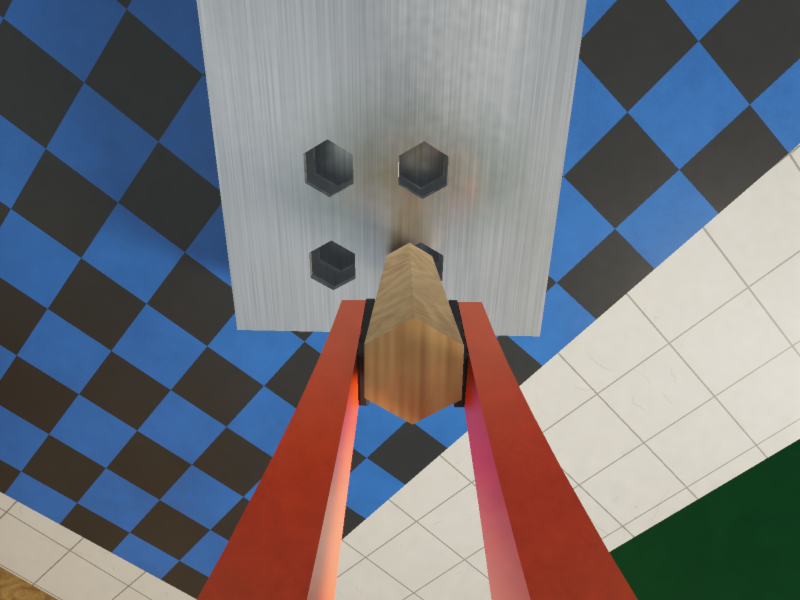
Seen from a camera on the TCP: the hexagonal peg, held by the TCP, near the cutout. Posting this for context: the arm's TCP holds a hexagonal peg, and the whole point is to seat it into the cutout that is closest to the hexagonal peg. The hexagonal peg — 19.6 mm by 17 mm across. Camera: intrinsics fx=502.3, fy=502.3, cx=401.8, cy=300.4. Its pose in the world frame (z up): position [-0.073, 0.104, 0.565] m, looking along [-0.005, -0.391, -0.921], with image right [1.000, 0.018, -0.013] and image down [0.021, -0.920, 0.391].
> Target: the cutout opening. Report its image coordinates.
(420, 267)
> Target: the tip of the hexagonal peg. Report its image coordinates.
(409, 268)
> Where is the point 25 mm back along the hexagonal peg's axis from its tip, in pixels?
(409, 281)
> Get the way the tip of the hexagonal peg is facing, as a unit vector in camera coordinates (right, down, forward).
[0.01, -0.23, 0.97]
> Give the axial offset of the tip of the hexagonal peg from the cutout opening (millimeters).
4.9
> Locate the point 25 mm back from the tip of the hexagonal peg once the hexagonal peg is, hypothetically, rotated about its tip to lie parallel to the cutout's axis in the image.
(409, 294)
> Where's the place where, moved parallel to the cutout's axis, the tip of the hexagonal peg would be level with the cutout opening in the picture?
(409, 264)
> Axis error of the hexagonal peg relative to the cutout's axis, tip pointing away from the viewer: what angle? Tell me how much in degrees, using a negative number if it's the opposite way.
9.5
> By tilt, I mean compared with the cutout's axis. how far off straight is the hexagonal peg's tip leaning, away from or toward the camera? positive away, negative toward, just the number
+9.5°
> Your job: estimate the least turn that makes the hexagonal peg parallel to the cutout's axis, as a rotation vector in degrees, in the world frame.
[10, 0, 0]
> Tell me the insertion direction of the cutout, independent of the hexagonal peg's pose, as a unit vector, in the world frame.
[0.00, 0.00, -1.00]
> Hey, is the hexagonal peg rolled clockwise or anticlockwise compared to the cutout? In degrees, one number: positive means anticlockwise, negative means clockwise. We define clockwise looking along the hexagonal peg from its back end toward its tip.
0.2
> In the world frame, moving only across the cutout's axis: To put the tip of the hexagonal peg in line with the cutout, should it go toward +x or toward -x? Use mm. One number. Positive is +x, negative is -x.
4.2
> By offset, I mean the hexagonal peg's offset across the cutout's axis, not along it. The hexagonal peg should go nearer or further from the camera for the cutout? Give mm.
Further, 1.4 mm.
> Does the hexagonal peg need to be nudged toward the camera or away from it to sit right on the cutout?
Away from it
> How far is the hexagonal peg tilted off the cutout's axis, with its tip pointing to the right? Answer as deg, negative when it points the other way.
-0.7
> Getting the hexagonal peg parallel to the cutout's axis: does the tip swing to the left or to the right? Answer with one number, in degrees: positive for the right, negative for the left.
0.7
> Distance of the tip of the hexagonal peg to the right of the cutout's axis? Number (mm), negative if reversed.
-4.2
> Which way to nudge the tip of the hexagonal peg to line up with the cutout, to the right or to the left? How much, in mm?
4.2 mm right
